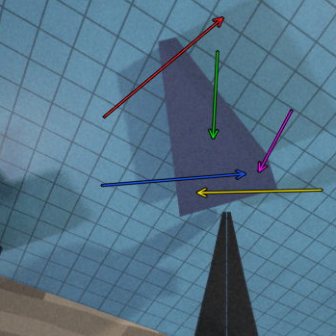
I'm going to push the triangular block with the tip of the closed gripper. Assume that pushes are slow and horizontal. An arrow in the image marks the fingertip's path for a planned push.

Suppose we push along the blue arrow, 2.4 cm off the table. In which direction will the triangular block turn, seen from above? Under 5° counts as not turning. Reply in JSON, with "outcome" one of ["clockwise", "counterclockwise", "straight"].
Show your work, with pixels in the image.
The push goes from [102, 185] to [244, 173].
In the image, it goes mostly right.
The center of mass is at [210, 141]. Projected to the push's height, it's at [209, 148].
The push's line passes below the center of mass.
Pushing right, below the center of mass, turns it counterclockwise.
Answer: {"outcome": "counterclockwise"}
